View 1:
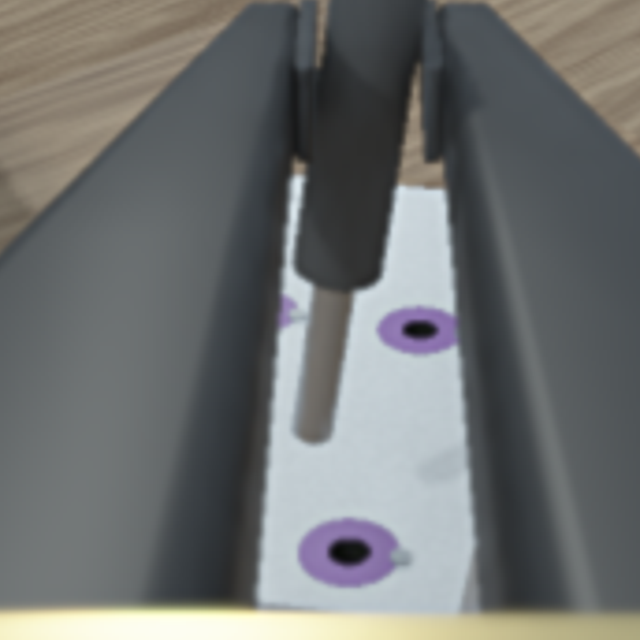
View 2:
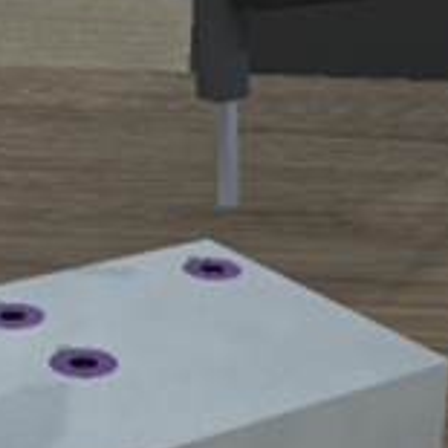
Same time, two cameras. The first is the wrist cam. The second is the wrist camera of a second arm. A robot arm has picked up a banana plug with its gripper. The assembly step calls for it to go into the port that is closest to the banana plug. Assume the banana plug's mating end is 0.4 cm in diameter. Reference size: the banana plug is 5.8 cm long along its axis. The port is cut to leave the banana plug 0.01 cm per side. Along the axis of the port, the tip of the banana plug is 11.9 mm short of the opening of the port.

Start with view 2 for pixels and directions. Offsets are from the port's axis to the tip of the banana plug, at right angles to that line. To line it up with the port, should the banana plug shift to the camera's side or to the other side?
the other side

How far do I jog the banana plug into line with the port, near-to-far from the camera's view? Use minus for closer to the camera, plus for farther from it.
+3.1 mm

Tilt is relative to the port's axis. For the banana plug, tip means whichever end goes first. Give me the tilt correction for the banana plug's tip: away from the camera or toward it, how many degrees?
Away from the camera, 5°

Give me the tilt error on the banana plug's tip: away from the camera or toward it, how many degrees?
Toward the camera, 5°

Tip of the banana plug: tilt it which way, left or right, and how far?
6° to the left

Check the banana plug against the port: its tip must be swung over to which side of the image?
Left

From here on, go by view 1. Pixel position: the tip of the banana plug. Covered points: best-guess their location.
[311, 436]

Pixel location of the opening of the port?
[349, 552]

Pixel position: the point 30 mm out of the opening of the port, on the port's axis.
[348, 271]

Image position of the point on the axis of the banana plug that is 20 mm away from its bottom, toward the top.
[340, 247]

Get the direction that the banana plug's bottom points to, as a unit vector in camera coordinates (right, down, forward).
[-0.14, 0.94, 0.32]

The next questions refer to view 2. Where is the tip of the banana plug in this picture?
[228, 207]

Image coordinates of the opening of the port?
[212, 269]

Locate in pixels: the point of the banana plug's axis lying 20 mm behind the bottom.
[222, 83]

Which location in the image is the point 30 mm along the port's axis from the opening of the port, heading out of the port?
[223, 92]

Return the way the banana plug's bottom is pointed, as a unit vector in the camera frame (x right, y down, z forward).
[0.05, 0.98, 0.20]

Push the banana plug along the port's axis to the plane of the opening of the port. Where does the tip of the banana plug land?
[223, 276]

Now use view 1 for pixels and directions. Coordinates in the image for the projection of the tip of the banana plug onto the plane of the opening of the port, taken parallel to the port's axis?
[312, 543]

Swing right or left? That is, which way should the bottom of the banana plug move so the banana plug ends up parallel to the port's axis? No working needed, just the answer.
Right

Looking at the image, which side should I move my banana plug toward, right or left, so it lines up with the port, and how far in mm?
Right, 3.4 mm
